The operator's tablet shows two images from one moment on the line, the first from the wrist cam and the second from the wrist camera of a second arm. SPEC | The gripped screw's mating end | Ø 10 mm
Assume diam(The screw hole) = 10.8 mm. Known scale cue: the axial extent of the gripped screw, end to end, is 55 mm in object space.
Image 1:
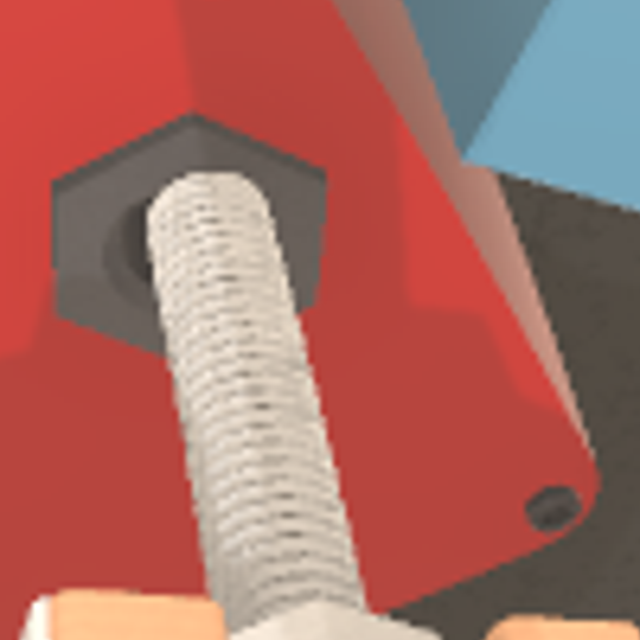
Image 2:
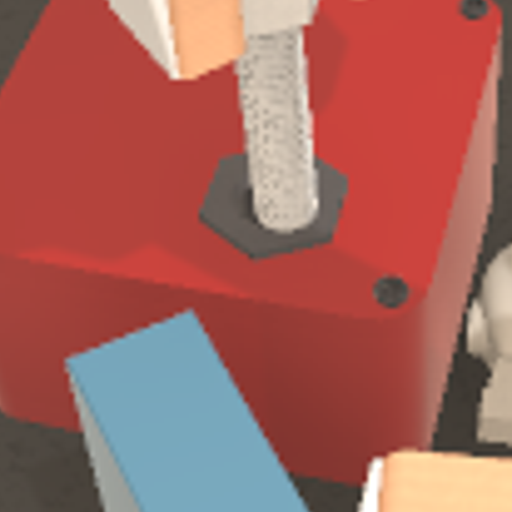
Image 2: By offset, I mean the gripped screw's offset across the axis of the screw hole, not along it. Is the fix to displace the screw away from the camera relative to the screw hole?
Yes
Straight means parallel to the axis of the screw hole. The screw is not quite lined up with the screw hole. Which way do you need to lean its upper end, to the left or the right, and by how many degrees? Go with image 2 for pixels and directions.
To the right, 2°
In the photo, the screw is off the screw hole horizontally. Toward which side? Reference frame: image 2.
The right side
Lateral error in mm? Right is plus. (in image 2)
1.8 mm
